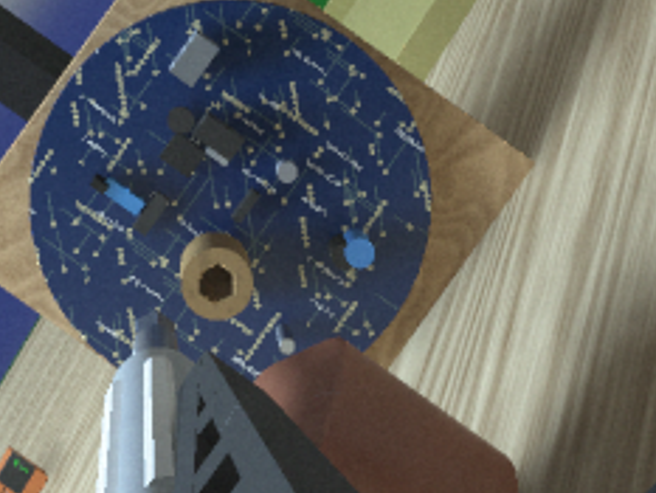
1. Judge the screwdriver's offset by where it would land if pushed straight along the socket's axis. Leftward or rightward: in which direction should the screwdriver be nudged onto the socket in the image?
Rightward
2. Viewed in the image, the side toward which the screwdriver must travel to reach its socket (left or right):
Right
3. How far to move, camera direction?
8 mm away from the camera.
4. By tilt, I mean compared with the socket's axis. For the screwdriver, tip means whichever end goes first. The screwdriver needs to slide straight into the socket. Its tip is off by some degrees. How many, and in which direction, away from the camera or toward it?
8 degrees, away from the camera.
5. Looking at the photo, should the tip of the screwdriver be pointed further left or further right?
It should be pointed further right.
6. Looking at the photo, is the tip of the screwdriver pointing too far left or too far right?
It's pointing too far left.
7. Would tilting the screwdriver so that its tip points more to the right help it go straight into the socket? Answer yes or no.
yes
